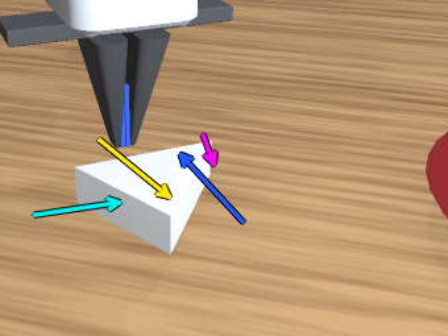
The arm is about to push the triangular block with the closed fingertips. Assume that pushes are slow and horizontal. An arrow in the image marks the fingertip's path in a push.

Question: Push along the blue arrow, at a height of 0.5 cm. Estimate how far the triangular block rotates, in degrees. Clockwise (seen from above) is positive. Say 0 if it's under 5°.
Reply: -29
